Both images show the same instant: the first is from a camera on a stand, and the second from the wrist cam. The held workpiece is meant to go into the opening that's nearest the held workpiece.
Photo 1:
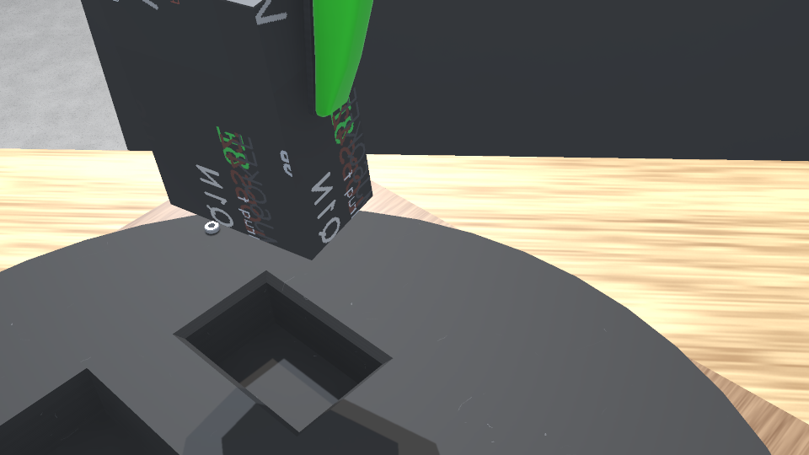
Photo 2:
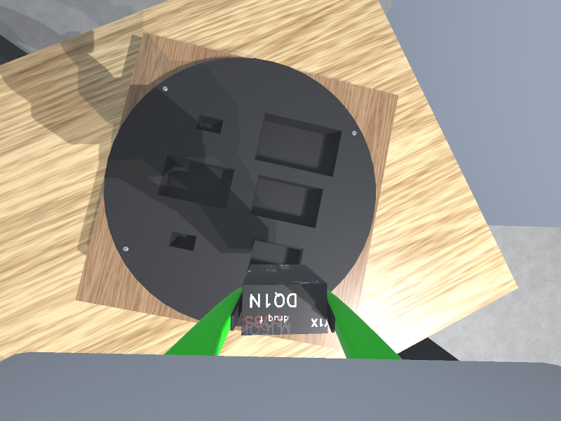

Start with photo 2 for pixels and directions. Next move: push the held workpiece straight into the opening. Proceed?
No. Swing the held workpiece's tail end 3° down in the image, pivoting on its leading end. Turn it 11° clockwise, as seen from its tail end. Move the held workpiece 8.2 mm up in the image. Then push it straight in.
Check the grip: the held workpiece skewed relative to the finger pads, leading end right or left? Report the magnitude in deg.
5° left
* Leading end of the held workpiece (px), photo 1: [270, 200]
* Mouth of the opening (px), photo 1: [280, 345]
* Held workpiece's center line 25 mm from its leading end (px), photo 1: [248, 113]
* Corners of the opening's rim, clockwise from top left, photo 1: [183, 333], [265, 277], [381, 358], [298, 426]
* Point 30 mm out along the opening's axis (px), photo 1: [260, 259]
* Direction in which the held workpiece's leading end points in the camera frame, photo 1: [0.09, 0.74, 0.66]
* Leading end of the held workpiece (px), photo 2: [278, 280]
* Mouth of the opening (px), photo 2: [274, 259]
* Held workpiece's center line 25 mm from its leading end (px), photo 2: [280, 289]
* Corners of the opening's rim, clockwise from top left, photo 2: [254, 240], [301, 250], [295, 278], [247, 269]
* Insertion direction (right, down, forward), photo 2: [-0.06, 0.04, 1.00]
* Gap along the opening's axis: 41.4 mm
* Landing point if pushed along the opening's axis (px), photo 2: [275, 268]
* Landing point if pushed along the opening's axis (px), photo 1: [296, 323]
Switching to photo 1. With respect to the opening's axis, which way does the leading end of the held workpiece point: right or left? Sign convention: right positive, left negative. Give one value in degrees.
2
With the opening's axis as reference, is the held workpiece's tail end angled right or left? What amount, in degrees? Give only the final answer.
2° left
